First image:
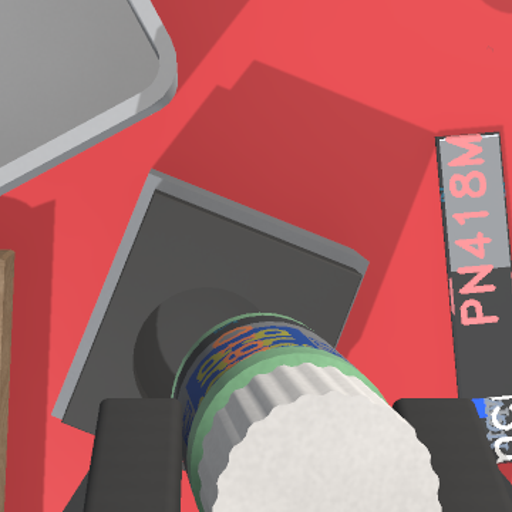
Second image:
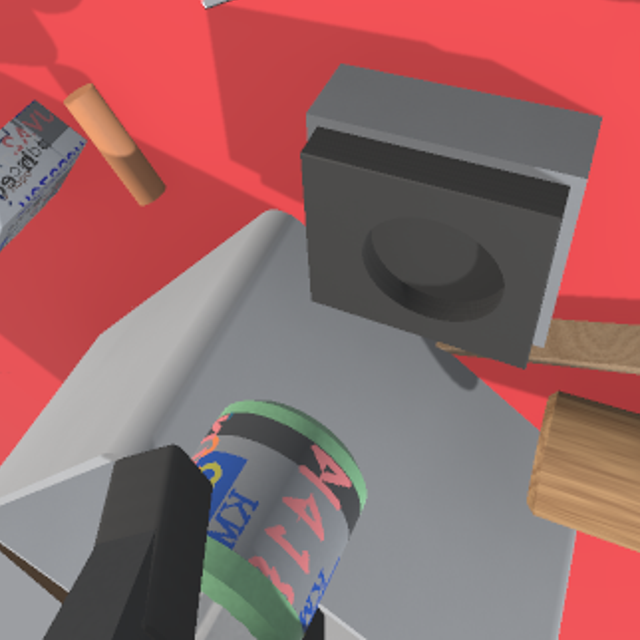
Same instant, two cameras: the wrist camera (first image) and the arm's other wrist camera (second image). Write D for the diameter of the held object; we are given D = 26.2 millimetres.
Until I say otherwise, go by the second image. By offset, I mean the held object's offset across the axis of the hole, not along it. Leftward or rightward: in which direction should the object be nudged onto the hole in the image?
Rightward
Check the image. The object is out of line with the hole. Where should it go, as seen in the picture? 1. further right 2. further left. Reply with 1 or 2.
1
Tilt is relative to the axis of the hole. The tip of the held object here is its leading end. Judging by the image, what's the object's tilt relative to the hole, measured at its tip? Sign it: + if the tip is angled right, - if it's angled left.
4.1°
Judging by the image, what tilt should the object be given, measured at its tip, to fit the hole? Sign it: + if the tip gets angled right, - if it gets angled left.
-4.1°
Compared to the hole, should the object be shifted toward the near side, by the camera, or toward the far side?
Toward the far side, 1 mm.
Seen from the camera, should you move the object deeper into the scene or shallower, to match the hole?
Deeper
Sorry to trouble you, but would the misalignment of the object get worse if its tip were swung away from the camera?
Yes
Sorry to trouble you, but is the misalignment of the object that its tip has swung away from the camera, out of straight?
Yes
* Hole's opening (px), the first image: (206, 361)
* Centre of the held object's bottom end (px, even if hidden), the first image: (256, 398)
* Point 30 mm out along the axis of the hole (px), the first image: (211, 409)
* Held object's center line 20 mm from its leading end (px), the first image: (285, 443)
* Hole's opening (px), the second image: (430, 271)
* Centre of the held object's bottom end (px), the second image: (296, 450)
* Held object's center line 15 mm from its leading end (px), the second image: (248, 533)
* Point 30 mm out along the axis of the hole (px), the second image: (379, 396)
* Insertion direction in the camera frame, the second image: [0.40, -0.62, 0.68]
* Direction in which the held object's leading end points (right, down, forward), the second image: [0.46, -0.53, 0.71]
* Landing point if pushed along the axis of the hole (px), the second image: (390, 249)
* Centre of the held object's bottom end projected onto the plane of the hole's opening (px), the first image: (237, 327)
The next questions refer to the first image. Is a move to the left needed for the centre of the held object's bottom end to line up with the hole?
Yes
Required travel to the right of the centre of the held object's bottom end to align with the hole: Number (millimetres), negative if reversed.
-6
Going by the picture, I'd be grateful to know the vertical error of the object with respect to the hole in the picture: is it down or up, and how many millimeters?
Up, 7 mm
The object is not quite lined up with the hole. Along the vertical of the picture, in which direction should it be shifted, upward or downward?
Downward
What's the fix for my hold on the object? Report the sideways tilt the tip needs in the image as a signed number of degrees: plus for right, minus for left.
6.0°
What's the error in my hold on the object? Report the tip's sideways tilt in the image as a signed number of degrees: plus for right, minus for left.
-6.0°
